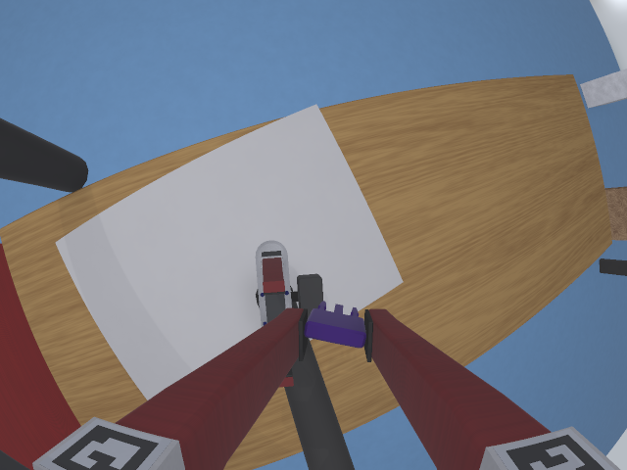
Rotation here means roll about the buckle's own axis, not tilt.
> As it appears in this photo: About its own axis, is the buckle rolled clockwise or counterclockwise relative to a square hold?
clockwise

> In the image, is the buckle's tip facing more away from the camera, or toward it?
away
